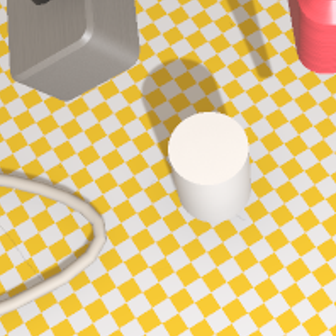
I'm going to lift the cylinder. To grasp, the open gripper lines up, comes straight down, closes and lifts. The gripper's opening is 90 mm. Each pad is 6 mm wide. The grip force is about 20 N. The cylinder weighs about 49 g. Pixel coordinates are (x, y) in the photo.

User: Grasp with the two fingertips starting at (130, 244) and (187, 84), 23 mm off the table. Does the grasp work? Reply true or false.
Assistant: false
